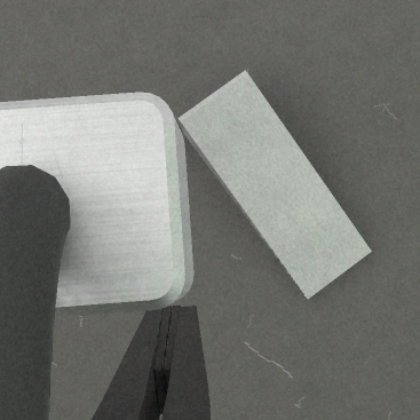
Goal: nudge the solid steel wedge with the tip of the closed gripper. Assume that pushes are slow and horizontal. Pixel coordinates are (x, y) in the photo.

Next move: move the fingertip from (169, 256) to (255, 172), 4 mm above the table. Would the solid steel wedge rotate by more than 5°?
No
